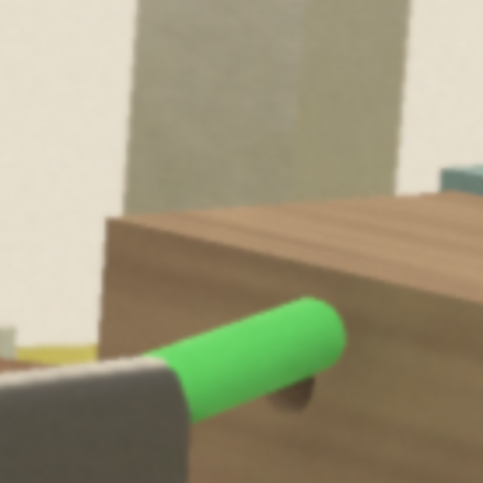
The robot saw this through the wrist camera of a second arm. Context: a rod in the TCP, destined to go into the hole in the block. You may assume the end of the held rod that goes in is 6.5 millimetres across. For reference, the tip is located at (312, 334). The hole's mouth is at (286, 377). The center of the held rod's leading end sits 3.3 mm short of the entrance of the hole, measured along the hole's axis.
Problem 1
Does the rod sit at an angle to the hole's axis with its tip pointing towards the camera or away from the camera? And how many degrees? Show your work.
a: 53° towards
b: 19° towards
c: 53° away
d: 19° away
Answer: Tip at (312, 334)
20 mm back along its center line: (216, 371)
If it were straight, that would be at (148, 354)
The difference has a component of 55.2 px towards the camera
At about 8.44 px/mm, that's 55.2 / 8.44 = 6.5 mm
Its tail end leans asin(6.5 / 20) = 19° that way, so its tip points away from the camera
Final answer: d

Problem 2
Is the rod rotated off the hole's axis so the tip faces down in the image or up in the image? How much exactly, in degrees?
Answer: Up, 6°

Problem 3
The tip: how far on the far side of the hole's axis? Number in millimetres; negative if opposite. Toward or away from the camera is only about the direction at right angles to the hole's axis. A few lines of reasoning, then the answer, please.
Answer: Tip at (312, 334), hole at (286, 377)
Gap along the axis ≈ 3.3 mm
Pushed straight in, it lands at (338, 331)
Its miss has a component of 56.8 px towards the camera
Scale that way ≈ 8.13 px/mm
Offset = 56.8 / 8.13 = 7.0 mm
Final answer: -7.0
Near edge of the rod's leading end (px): (341, 330)
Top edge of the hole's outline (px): (281, 340)
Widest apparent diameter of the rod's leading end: 63 px
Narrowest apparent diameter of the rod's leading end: 57 px
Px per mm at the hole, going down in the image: 11.1
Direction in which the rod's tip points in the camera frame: [0.42, -0.11, 0.90]
